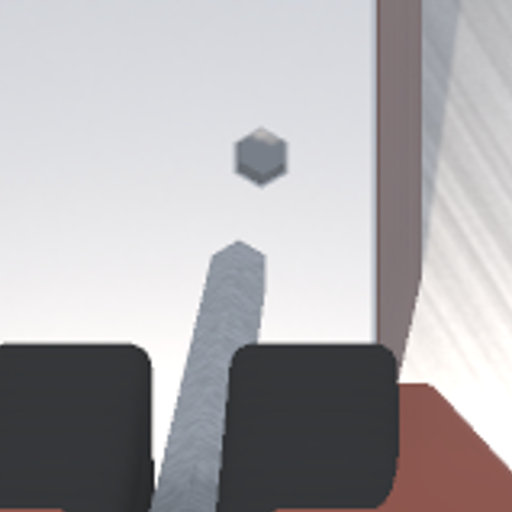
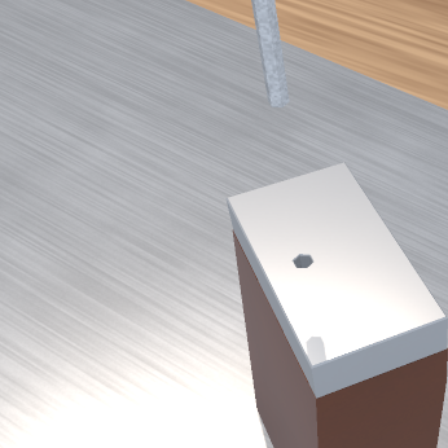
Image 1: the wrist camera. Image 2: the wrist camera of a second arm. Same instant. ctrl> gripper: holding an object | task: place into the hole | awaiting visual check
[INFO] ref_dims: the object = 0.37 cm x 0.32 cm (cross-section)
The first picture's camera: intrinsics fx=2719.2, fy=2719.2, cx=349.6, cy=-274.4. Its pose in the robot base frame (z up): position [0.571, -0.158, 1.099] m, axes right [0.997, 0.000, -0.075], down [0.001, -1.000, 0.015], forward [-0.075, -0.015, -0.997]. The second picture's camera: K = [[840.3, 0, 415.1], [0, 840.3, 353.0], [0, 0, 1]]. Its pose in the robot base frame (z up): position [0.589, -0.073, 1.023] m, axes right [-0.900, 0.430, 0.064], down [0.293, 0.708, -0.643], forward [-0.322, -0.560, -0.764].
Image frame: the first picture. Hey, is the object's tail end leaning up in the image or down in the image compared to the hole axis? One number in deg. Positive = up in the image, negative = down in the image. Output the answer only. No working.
0

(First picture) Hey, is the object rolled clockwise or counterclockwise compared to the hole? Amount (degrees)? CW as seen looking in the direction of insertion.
0 degrees

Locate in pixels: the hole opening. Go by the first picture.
(261, 157)

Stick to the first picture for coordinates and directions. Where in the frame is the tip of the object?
(239, 270)

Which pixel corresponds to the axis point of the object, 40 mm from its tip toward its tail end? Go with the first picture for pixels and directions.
(202, 464)

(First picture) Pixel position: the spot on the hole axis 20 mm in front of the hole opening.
(251, 210)

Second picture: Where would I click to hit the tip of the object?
(278, 102)

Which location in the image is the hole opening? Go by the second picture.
(303, 261)

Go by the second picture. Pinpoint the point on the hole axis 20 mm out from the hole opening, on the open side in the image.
(291, 185)

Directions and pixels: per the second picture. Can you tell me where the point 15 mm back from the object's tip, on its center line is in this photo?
(266, 20)

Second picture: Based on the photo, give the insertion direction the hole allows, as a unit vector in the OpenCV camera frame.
[0.00, 0.62, 0.79]

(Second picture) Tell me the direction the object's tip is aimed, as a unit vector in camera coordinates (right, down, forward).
[0.00, 0.62, 0.79]

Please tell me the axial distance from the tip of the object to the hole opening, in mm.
38.0 mm

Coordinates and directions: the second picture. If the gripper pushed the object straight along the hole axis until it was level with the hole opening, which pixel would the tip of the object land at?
(303, 260)

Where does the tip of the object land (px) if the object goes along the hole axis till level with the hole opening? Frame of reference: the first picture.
(260, 157)
